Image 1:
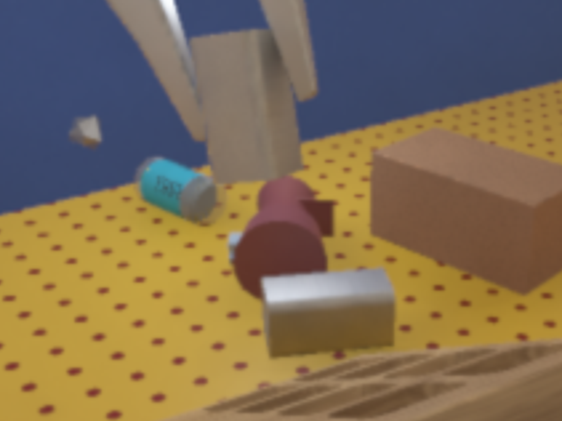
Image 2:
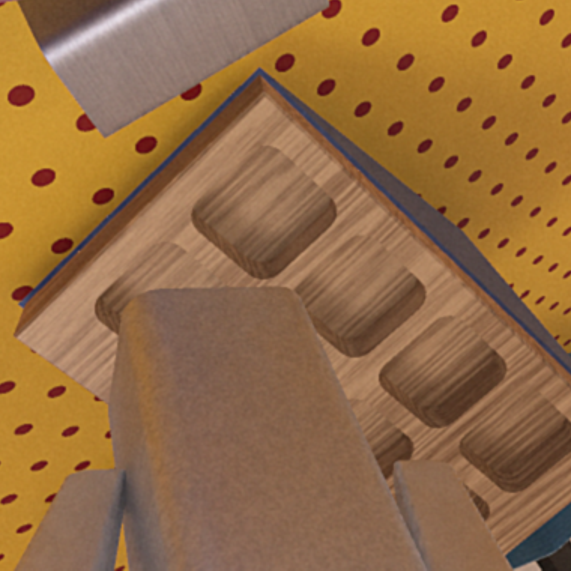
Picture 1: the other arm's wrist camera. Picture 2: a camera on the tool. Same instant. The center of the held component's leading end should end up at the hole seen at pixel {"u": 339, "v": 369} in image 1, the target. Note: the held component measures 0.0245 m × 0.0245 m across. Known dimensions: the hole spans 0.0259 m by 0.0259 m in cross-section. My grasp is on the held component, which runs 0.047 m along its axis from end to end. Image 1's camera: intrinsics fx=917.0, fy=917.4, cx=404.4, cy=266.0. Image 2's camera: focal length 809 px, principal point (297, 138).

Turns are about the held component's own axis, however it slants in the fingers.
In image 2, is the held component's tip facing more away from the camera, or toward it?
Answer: away
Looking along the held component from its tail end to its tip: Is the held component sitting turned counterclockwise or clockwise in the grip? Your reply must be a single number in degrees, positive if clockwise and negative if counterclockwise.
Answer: +12
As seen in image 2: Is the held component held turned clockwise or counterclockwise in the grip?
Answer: clockwise
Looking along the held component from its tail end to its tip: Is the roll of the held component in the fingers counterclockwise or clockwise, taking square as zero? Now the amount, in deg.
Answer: clockwise, 12°
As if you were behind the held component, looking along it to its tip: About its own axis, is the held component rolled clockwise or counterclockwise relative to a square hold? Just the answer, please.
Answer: clockwise
